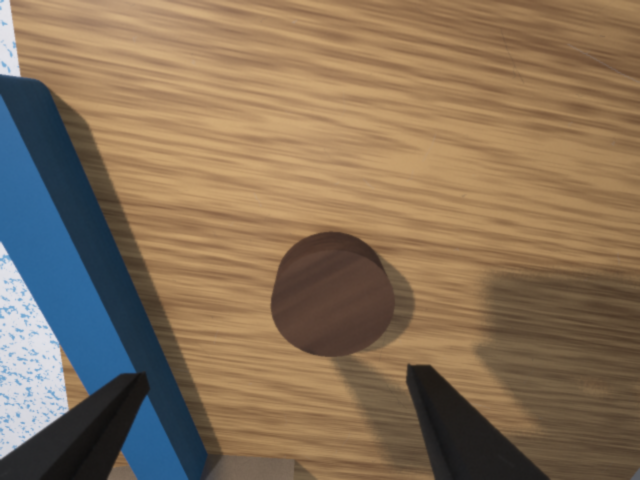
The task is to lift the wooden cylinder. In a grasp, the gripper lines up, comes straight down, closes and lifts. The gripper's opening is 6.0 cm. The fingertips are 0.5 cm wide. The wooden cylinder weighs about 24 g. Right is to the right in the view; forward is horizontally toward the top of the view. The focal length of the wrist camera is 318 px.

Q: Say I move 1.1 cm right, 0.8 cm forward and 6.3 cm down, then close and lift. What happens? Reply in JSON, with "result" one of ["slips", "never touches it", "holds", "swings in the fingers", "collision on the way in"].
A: {"result": "slips"}

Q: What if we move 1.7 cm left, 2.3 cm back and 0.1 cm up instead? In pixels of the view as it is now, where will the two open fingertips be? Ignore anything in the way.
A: (97, 452) and (332, 445)

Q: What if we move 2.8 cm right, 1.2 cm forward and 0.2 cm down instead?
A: (267, 329) and (532, 322)

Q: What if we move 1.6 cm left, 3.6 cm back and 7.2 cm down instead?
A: (202, 322) and (327, 319)

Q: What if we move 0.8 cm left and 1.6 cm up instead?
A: (65, 446) and (389, 436)

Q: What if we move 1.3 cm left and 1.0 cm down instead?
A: (116, 351) and (347, 345)

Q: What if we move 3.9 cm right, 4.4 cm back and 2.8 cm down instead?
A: (315, 412) and (478, 407)

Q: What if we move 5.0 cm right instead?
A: (364, 377) and (618, 369)

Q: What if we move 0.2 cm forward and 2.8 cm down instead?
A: (190, 306) and (383, 301)
